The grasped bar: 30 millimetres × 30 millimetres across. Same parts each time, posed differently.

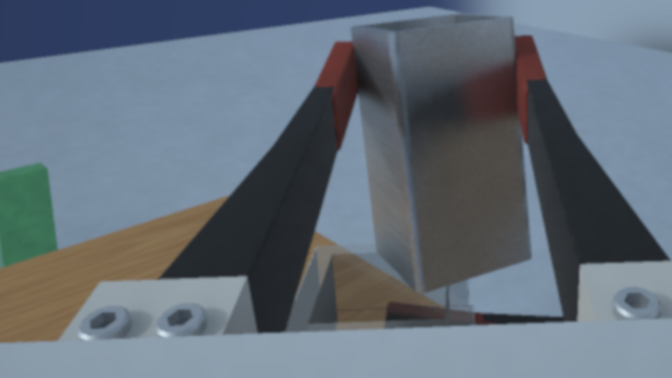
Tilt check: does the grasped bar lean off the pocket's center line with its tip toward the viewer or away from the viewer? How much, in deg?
5.0 degrees toward
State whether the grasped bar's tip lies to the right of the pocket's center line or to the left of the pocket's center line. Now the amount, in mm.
16.9 mm right
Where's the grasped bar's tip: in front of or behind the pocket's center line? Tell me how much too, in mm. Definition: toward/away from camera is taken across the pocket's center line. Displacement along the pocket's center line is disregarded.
0.2 mm behind
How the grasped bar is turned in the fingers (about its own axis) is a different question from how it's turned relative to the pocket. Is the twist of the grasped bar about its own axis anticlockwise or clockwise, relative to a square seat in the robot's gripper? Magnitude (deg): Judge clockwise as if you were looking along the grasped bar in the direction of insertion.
25.5 degrees anticlockwise
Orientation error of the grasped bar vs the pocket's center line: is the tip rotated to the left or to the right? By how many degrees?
2.9 degrees right

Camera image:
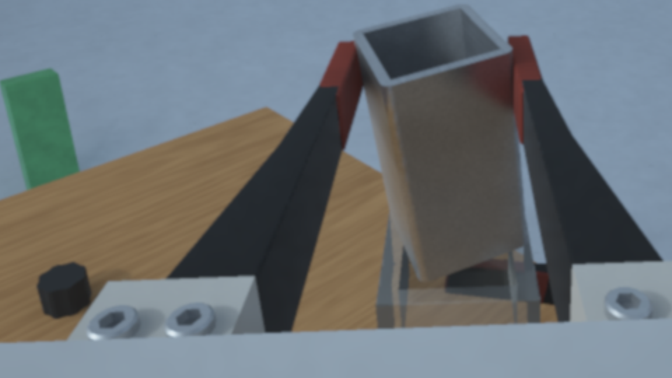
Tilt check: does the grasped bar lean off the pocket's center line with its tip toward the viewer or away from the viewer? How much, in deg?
7.2 degrees away
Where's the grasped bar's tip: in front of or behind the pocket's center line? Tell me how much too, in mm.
2.6 mm in front
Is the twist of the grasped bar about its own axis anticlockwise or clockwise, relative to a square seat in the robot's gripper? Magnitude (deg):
19.8 degrees anticlockwise
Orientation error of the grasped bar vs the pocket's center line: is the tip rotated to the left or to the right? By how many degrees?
4.7 degrees right

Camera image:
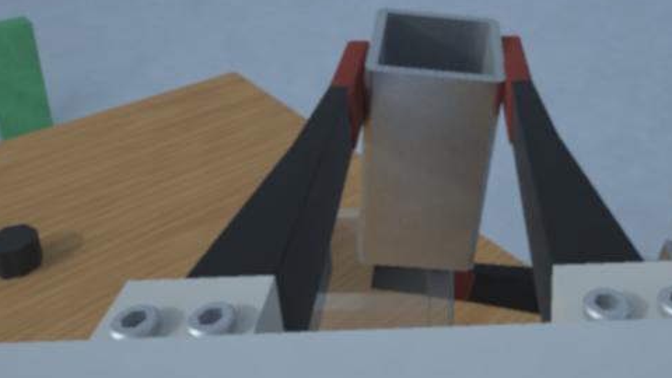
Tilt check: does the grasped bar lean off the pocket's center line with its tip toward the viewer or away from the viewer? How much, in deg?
6.0 degrees away
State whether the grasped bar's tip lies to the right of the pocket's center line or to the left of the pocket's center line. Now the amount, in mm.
11.9 mm right
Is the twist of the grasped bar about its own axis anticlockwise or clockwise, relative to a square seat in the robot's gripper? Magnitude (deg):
0.6 degrees clockwise
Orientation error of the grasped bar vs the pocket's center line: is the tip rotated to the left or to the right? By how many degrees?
4.5 degrees left

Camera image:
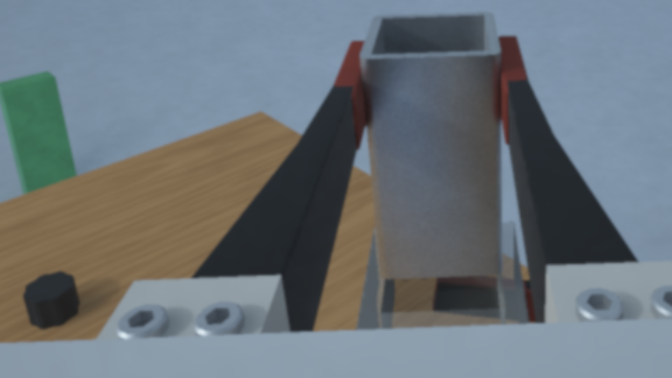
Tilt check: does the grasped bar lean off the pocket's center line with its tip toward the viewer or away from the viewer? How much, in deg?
0.0 degrees
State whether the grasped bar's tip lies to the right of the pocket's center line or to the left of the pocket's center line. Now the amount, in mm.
0.0 mm
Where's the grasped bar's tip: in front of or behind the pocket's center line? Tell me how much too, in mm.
0.0 mm
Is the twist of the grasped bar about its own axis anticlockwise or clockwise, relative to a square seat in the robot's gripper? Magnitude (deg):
0.0 degrees
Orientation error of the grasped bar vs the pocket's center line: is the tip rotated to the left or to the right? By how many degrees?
0.0 degrees

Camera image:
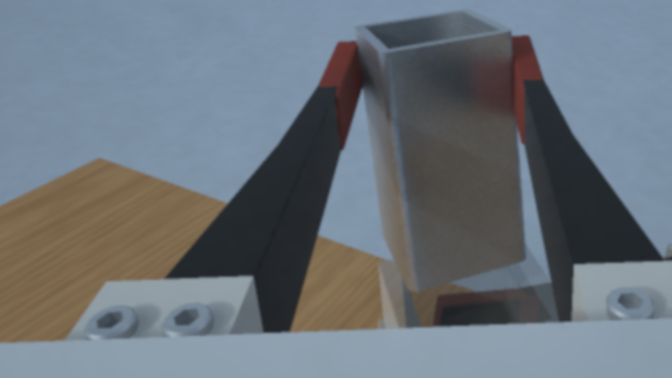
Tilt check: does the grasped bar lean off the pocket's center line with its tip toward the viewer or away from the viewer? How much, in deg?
5.6 degrees toward
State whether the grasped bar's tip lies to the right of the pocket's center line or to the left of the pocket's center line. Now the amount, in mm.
5.1 mm left
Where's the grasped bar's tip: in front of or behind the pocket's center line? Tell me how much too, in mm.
3.2 mm behind
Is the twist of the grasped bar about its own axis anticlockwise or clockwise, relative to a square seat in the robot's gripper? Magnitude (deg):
18.7 degrees anticlockwise
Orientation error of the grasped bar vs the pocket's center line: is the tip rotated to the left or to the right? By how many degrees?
3.1 degrees right

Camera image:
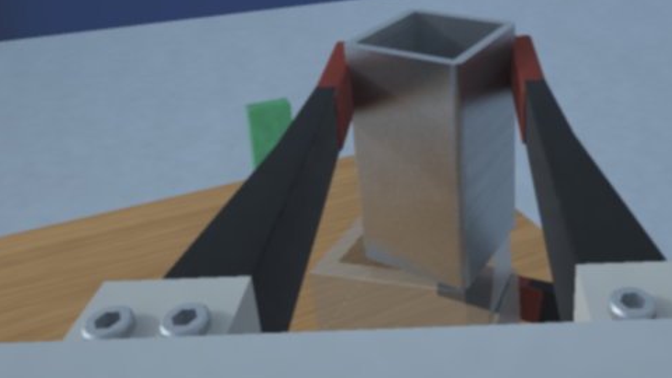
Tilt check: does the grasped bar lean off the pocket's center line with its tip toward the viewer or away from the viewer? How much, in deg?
6.0 degrees away
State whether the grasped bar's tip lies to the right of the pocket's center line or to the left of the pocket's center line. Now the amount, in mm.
7.1 mm right
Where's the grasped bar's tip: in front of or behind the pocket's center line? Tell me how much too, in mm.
6.5 mm in front
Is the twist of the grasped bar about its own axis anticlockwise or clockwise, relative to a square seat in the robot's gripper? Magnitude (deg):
29.1 degrees clockwise
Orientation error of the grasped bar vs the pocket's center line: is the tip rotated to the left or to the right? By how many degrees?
1.7 degrees left

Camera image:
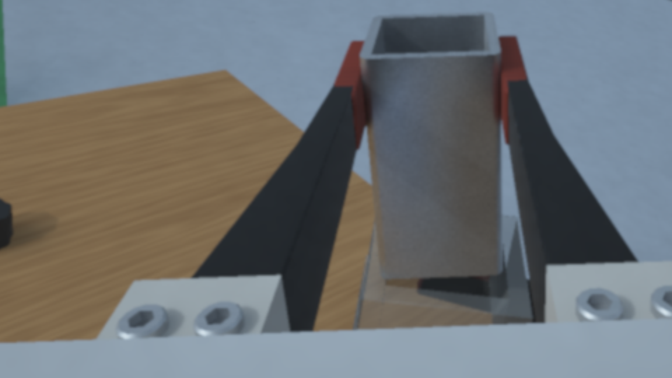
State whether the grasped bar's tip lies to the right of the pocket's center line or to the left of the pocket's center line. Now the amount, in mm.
2.2 mm left
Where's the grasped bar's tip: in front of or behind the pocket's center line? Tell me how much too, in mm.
1.5 mm in front
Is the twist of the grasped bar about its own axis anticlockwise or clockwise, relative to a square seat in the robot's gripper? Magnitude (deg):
0.0 degrees
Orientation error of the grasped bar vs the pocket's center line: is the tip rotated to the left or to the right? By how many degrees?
10.6 degrees right

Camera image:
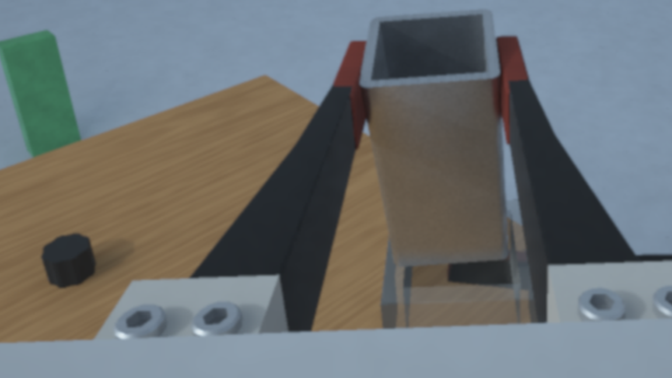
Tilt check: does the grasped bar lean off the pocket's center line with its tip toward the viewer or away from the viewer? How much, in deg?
8.2 degrees away
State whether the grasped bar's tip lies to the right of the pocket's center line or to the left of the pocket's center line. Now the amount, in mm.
2.5 mm left
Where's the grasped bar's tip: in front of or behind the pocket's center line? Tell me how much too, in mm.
0.2 mm behind
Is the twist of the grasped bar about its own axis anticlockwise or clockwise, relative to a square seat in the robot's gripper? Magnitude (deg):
0.2 degrees anticlockwise
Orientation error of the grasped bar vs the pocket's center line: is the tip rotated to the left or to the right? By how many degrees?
3.0 degrees right
